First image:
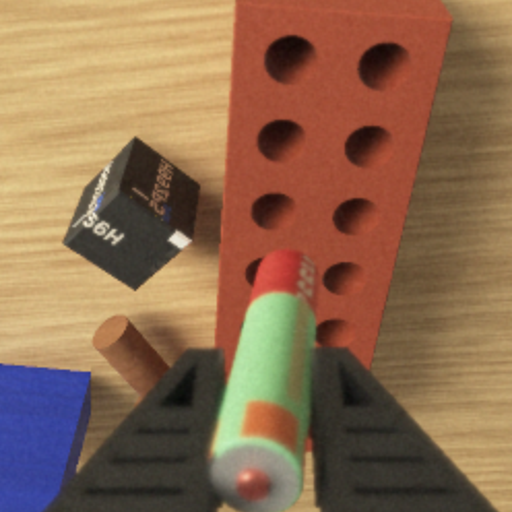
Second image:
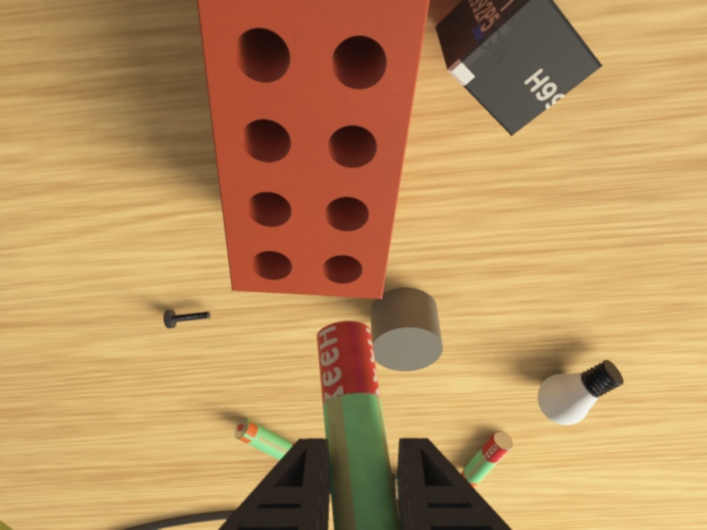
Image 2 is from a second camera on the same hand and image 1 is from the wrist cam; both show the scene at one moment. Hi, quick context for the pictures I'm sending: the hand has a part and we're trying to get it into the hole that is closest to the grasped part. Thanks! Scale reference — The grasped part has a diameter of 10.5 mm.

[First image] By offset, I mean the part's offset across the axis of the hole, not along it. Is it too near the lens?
No
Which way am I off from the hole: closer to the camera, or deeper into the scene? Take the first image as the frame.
Deeper into the scene.
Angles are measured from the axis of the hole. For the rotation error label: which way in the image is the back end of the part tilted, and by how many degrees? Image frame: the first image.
Left, 6°
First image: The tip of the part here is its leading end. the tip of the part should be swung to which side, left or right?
left
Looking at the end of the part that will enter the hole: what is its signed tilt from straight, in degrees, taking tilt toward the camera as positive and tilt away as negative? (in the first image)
-14°
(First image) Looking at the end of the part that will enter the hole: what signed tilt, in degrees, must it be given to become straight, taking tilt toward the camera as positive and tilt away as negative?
14°
